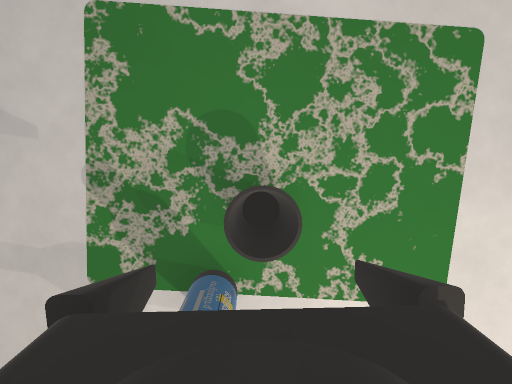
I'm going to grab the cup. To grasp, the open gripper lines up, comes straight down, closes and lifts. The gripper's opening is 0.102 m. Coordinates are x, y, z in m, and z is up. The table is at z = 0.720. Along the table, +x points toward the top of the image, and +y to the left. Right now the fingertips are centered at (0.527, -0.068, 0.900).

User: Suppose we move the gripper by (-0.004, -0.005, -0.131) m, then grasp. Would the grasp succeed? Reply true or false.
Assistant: true
